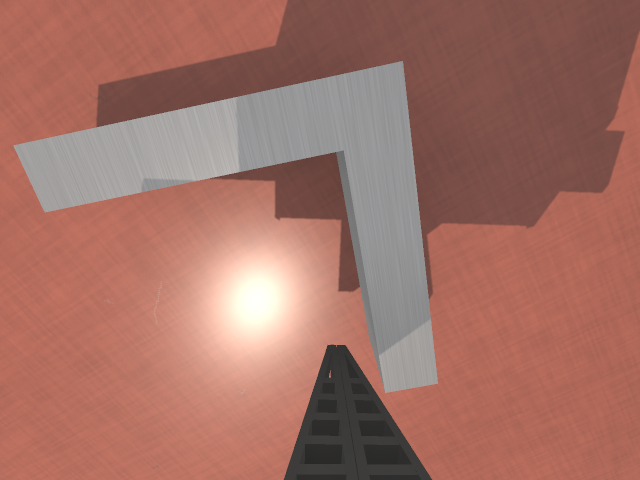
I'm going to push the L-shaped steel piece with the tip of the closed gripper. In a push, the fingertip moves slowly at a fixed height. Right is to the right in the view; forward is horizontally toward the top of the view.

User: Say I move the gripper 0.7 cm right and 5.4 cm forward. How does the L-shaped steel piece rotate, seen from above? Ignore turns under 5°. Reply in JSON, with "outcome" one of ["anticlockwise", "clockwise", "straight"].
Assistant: {"outcome": "anticlockwise"}

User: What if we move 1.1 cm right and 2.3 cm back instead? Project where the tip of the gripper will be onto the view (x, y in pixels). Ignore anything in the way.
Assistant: [366, 405]

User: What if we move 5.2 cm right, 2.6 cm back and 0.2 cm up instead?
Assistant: [482, 414]

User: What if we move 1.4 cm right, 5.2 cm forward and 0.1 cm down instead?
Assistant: [387, 196]
